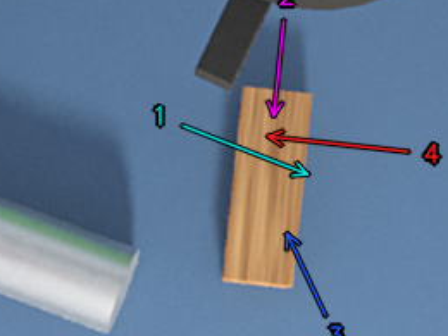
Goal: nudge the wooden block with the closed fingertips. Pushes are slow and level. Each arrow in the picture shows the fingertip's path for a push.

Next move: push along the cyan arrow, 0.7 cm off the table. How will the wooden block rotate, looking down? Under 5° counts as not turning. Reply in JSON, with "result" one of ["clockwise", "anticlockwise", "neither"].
{"result": "clockwise"}
